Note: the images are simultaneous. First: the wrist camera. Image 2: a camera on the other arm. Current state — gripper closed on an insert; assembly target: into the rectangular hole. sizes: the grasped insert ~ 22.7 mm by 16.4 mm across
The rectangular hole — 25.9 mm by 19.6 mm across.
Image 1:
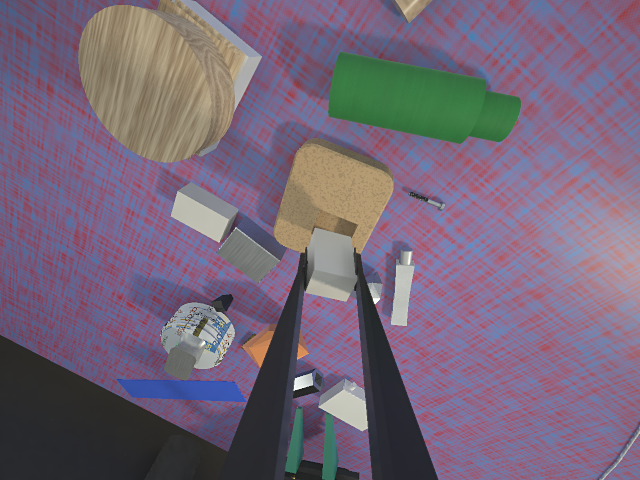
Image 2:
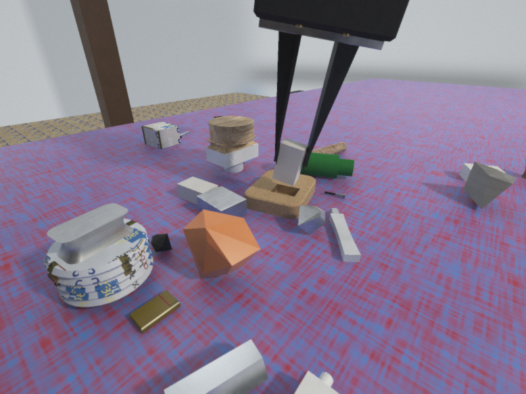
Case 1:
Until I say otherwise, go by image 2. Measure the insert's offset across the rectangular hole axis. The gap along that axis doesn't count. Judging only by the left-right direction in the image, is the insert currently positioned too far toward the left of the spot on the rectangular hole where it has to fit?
Yes

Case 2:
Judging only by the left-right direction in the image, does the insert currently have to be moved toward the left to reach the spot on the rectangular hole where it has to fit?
No

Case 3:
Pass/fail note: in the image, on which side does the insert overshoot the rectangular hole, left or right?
Left

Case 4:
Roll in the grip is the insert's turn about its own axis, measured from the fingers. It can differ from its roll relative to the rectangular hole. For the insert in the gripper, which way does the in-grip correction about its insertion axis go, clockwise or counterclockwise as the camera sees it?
counterclockwise

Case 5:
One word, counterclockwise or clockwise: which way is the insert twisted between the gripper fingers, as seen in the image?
clockwise

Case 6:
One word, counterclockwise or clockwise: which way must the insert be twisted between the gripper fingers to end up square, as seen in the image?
counterclockwise

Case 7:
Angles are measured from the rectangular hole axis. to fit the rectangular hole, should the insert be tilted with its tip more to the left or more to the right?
right

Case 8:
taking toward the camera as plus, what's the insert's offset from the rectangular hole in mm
+2.0 mm

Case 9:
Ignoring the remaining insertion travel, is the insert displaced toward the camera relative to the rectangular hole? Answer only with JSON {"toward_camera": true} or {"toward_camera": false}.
{"toward_camera": true}

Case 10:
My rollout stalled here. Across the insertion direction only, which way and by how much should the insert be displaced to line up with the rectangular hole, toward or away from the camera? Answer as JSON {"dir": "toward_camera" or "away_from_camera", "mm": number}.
{"dir": "away_from_camera", "mm": 2.0}

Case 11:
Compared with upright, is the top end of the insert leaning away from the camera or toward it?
toward

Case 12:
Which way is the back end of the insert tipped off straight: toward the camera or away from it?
The back end is tipped toward the camera.

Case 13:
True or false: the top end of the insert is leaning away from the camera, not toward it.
False
